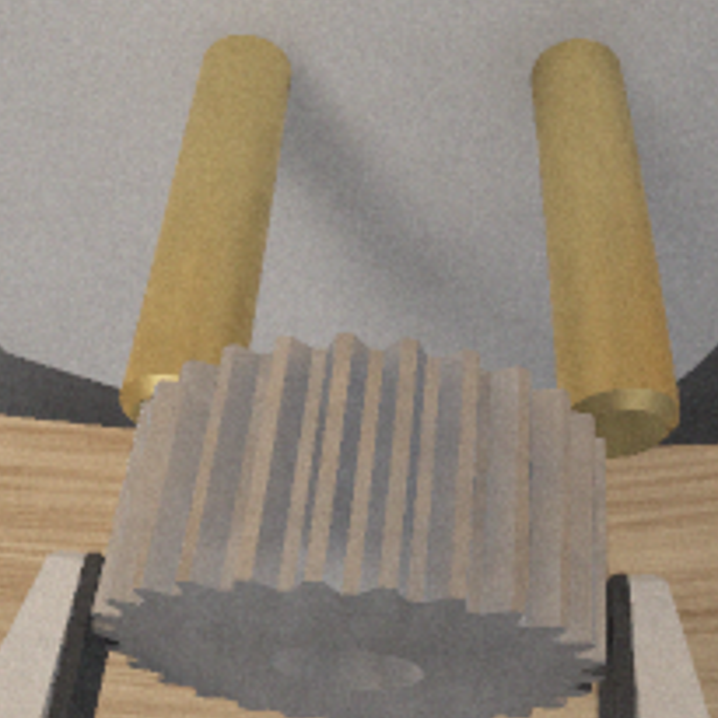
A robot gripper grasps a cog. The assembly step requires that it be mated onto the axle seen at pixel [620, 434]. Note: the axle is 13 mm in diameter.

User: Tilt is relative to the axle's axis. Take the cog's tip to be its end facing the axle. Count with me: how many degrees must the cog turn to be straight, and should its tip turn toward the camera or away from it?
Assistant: 3 degrees, away from the camera.
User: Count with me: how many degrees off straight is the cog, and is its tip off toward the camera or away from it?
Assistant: 3 degrees, toward the camera.
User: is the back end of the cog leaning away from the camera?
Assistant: yes
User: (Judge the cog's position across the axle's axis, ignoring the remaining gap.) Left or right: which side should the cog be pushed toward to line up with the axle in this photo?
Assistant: right
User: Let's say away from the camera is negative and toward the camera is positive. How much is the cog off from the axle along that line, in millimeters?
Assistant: +10.6 mm
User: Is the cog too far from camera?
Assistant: No
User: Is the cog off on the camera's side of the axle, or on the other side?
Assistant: the camera's side
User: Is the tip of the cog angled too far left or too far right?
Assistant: Too far right
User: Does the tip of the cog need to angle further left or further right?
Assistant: Further left
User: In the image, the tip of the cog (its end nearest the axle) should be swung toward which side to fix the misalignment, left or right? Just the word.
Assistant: left
